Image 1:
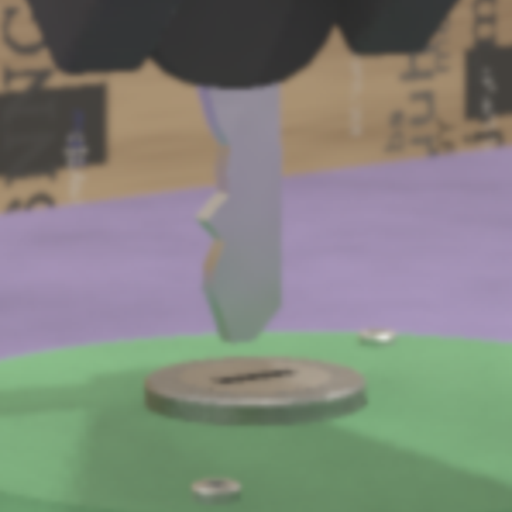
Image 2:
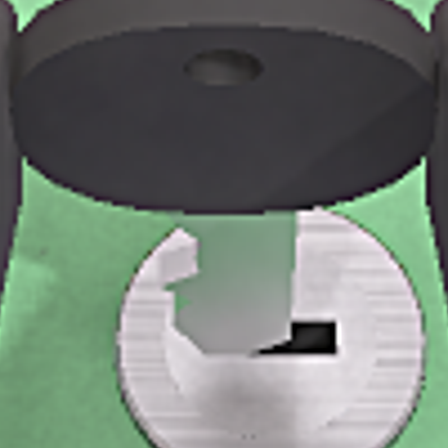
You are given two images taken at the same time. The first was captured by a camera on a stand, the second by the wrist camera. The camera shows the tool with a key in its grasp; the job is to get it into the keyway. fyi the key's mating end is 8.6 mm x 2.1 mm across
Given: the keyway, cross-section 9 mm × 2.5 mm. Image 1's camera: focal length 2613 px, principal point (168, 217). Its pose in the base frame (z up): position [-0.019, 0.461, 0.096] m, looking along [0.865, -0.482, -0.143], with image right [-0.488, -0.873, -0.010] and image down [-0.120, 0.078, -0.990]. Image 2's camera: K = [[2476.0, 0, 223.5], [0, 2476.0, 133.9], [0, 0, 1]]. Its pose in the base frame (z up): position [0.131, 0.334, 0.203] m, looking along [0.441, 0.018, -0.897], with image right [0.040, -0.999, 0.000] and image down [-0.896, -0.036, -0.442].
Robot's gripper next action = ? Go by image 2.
Shift the key 3 mm to the right and 2 mm further from the camera. Then slide it straight in.
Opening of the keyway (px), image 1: (255, 377)
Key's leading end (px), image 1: (237, 340)
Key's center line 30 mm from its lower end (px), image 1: (235, 22)
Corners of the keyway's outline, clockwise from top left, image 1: (208, 380), (286, 369), (301, 374), (222, 384)
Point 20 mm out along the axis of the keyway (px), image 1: (254, 169)
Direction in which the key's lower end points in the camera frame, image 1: [0.01, 0.99, 0.14]
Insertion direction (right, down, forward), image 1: [0.01, 0.99, 0.14]
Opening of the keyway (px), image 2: (271, 338)
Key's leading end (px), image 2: (223, 341)
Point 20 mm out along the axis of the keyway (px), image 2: (276, 217)
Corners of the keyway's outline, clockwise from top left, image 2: (205, 320), (336, 321), (337, 355), (204, 355)
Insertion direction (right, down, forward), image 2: [0.00, 0.44, 0.90]
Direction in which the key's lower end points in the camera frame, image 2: [0.00, 0.44, 0.90]
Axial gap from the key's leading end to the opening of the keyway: 4 mm
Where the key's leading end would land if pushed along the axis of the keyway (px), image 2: (223, 364)
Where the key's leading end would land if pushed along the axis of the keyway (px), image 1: (237, 384)
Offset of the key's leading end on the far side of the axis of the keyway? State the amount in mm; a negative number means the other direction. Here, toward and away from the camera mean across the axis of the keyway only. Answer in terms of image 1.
-3
